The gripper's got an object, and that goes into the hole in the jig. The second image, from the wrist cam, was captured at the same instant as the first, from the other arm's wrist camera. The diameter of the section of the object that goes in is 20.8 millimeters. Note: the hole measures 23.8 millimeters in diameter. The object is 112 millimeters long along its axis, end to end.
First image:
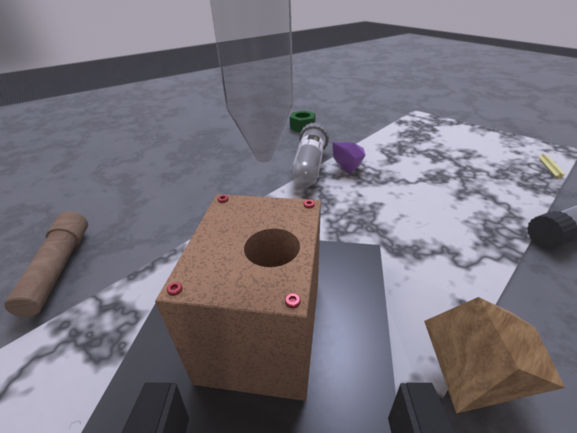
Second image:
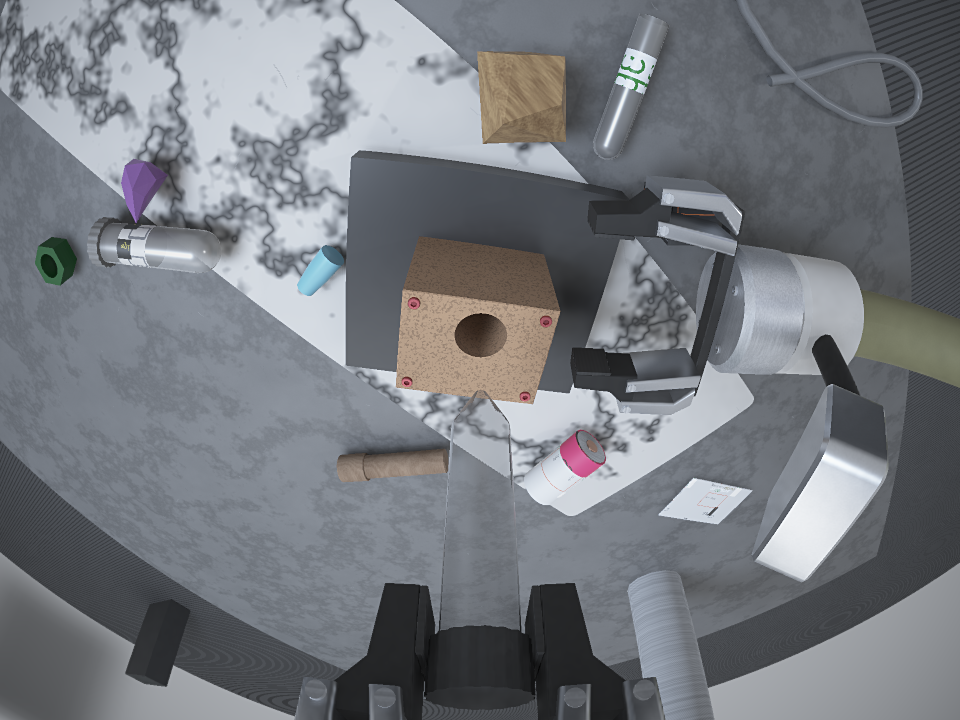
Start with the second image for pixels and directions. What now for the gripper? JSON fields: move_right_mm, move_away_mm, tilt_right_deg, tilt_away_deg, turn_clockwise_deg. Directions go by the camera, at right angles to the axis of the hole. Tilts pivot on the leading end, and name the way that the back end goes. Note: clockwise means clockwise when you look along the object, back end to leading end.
{"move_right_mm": 0.0, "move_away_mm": 0.0, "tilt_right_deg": 0, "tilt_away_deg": 0, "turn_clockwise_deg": 0}
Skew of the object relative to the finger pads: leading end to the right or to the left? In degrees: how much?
0 deg
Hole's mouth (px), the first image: (272, 246)
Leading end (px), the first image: (264, 158)
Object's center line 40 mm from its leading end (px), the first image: (252, 25)
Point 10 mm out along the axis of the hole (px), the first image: (270, 228)
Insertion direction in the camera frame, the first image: [0.03, 0.79, 0.61]
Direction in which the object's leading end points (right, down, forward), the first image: [0.03, 0.79, 0.61]
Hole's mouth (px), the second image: (480, 335)
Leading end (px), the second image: (480, 395)
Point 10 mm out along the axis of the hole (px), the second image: (480, 348)
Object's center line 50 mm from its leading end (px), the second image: (480, 500)
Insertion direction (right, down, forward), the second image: [0.00, -0.59, 0.81]
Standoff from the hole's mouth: 41.3 mm
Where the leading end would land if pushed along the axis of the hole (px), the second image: (480, 335)
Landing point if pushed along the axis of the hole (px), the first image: (272, 246)
